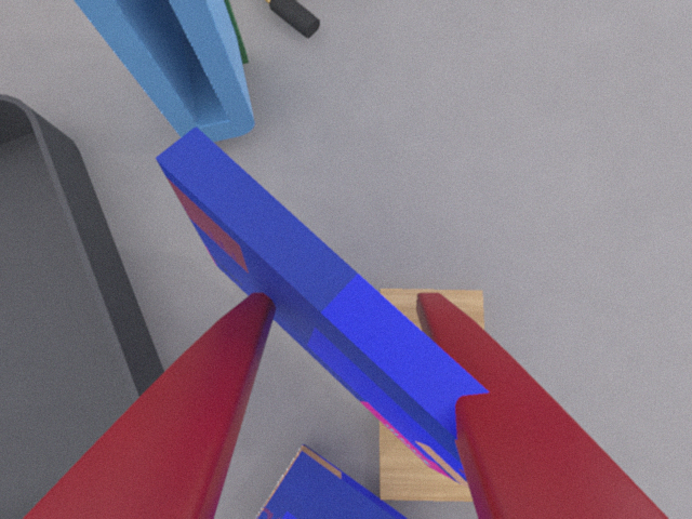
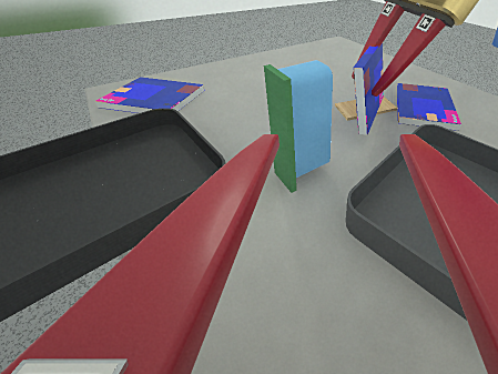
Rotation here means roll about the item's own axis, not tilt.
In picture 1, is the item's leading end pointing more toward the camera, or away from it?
Away

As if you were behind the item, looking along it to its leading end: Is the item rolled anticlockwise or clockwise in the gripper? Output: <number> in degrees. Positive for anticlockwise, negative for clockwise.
-10.8

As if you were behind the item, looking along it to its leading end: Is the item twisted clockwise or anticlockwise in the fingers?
Clockwise

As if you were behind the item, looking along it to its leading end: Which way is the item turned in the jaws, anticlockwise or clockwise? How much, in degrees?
Clockwise, 10.8°
